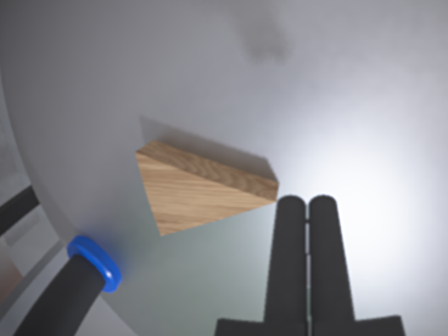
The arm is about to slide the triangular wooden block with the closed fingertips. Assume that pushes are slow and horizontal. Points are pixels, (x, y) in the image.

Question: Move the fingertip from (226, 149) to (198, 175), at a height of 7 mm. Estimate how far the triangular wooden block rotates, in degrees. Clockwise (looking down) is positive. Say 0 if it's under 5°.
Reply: 0
